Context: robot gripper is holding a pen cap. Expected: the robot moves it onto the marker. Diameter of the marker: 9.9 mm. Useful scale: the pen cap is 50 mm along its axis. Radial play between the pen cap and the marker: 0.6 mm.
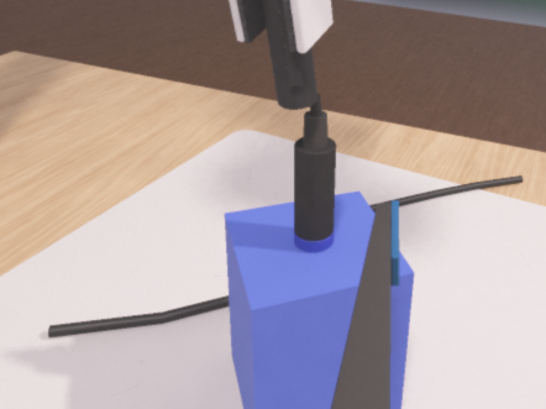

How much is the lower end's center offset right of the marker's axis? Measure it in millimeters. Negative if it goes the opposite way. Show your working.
Lower end at (298, 100), marker at (316, 94)
Gap along the axis ≈ 1.1 mm
Pushed straight on, it lands at (298, 103)
Its miss has a component of 18.0 px left
Scale that way ≈ 2.72 px/mm
Offset = 18.0 / 2.72 = 6.6 mm
Answer: -6.6

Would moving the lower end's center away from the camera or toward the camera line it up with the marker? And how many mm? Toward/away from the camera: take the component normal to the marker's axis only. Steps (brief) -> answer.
Lower end at (298, 100), marker at (316, 94)
Gap along the axis ≈ 1.1 mm
Pushed straight on, it lands at (298, 103)
Its miss has a component of 9.3 px toward the camera
Scale that way ≈ 1.04 px/mm
Offset = 9.3 / 1.04 = 8.9 mm
Answer: Away, 8.9 mm

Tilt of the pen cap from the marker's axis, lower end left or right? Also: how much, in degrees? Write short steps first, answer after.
Lower end at (298, 100)
10 mm back along its center line: (294, 75)
If it were straight, that would be at (298, 74)
The difference has a component of 3.5 px left
At about 2.84 px/mm, that's 3.5 / 2.84 = 1.2 mm
Its upper end leans asin(1.2 / 10) = 7° that way, so its lower end points right
Answer: Right, 7 degrees

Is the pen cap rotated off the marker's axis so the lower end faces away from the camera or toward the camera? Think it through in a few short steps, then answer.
Lower end at (298, 100)
10 mm back along its center line: (294, 75)
If it were straight, that would be at (298, 74)
The difference has a component of 0.7 px toward the camera
At about 0.99 px/mm, that's 0.7 / 0.99 = 0.7 mm
Its upper end leans asin(0.7 / 10) = 4° that way, so its lower end points away from the camera
Answer: Away
